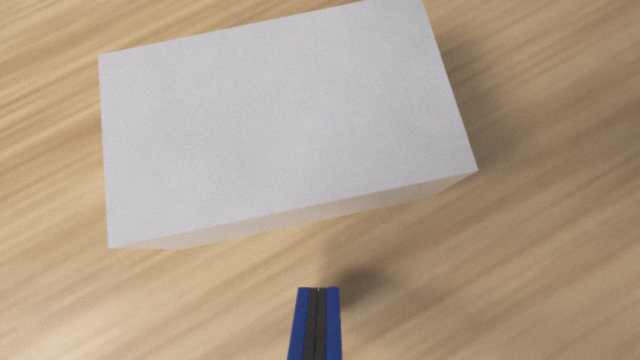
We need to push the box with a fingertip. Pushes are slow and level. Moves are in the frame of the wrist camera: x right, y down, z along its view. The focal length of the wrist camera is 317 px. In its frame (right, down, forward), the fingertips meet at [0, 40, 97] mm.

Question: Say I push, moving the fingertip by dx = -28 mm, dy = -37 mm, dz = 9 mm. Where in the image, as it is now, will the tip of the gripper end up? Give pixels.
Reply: [234, 189]

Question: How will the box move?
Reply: It slides, and turns clockwise by about 25° (seen from above).

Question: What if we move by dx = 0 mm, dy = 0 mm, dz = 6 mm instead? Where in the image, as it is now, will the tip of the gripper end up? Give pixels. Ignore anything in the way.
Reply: [319, 302]
